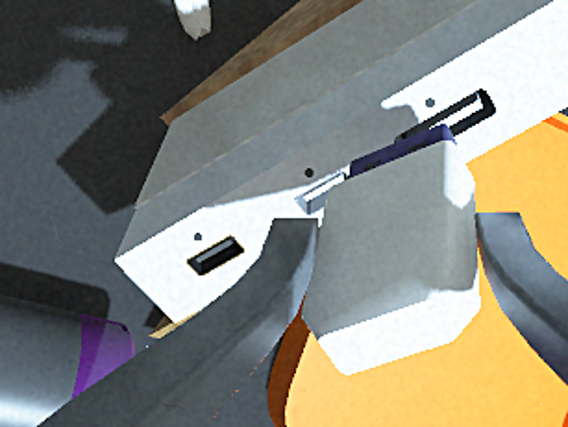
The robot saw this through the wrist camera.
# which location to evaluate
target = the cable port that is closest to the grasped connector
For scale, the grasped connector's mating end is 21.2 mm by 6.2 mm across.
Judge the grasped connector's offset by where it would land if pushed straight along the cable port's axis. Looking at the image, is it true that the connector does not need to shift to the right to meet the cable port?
No
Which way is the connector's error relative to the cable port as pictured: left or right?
Left
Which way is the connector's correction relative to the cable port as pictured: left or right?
Right
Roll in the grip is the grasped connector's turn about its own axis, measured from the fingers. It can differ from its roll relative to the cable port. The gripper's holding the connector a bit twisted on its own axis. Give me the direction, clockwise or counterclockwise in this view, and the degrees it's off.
Counterclockwise, 26°
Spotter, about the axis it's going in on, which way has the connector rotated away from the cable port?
Clockwise
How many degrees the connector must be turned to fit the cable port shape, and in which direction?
4° counterclockwise
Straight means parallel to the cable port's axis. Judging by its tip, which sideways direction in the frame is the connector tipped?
Right
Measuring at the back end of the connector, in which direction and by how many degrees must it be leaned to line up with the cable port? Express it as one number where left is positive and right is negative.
-6°
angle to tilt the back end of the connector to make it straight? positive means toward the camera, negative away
+3°
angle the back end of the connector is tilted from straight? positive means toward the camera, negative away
-3°
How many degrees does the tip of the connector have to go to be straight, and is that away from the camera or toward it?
3°, away from the camera
